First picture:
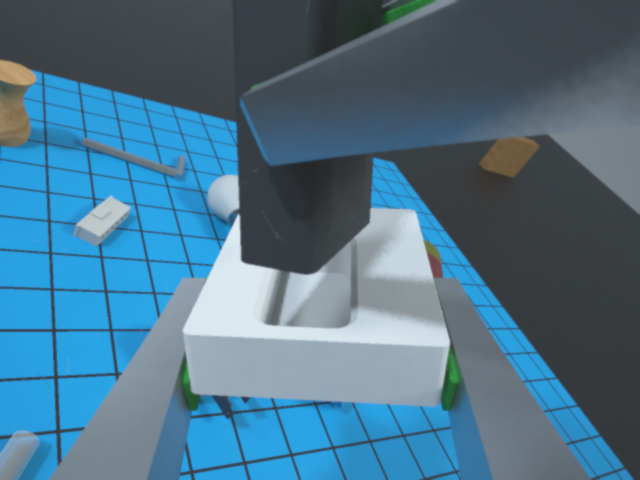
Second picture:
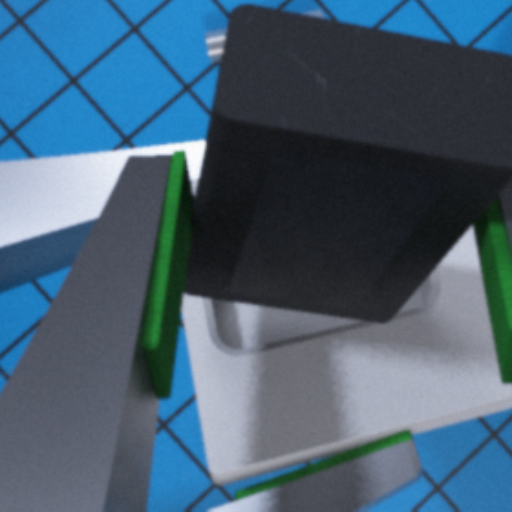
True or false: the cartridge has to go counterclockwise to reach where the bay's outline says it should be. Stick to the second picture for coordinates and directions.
True.
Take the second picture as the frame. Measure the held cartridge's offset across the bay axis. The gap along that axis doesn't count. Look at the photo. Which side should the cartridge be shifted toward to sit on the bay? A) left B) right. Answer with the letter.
B
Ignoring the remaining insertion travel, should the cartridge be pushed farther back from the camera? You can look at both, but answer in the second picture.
Yes.
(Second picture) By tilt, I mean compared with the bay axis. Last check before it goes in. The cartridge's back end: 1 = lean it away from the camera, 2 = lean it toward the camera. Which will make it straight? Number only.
2
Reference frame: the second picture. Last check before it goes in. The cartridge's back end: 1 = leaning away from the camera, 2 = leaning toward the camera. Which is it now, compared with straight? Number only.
1
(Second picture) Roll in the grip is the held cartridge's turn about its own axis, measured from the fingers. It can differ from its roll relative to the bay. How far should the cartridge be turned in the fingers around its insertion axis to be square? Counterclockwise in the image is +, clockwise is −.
7°
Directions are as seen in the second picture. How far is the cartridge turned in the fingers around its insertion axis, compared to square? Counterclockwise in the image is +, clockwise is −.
-7°
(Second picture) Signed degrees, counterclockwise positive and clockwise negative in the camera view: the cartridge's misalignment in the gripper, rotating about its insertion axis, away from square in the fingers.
-7°
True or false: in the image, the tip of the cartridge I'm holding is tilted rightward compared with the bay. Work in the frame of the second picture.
False
